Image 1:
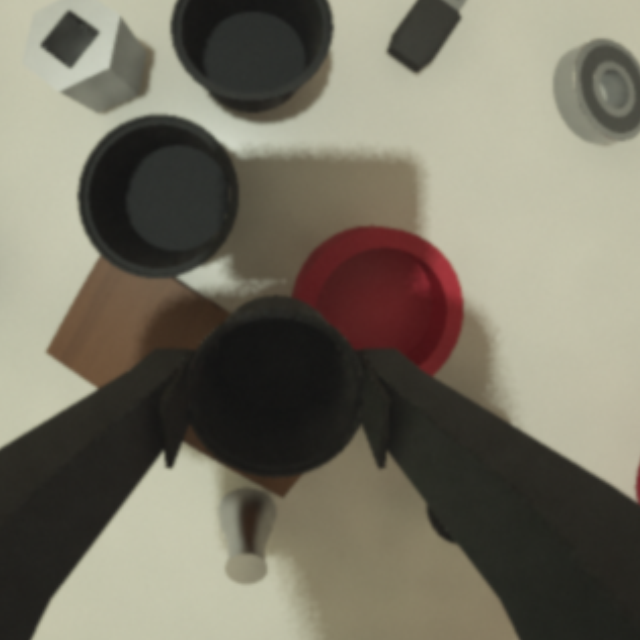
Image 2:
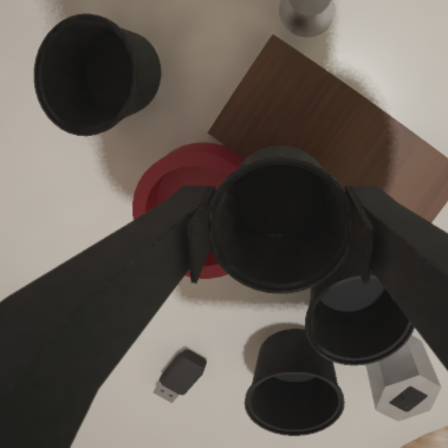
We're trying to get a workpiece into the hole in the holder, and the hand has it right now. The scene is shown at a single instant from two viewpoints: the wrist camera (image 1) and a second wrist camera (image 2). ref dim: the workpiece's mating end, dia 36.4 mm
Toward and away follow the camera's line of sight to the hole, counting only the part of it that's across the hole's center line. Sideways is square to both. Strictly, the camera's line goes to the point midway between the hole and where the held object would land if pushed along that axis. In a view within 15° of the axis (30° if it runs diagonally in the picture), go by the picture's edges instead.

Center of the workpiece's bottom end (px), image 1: x=275, y=354
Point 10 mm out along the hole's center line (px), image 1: x=391, y=323
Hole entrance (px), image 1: x=383, y=316
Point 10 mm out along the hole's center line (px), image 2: x=189, y=228
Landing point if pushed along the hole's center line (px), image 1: x=275, y=353
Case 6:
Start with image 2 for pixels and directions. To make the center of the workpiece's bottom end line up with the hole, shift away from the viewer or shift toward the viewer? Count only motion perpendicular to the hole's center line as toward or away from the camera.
Away
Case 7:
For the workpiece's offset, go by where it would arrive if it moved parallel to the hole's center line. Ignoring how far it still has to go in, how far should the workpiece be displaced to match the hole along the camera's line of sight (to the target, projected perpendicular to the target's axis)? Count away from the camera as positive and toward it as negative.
+23.2 mm
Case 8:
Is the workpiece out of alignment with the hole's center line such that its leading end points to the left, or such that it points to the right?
Left
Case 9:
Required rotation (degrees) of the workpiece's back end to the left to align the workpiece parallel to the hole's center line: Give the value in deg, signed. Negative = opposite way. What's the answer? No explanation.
+2
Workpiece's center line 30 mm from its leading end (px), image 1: x=275, y=390
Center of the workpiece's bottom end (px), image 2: x=280, y=193
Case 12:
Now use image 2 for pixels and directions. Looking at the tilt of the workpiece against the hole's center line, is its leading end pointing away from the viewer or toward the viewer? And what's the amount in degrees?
Away, 1 degree
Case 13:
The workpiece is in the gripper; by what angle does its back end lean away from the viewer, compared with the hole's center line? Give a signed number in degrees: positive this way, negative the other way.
-1
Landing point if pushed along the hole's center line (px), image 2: x=280, y=192
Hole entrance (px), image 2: x=196, y=218
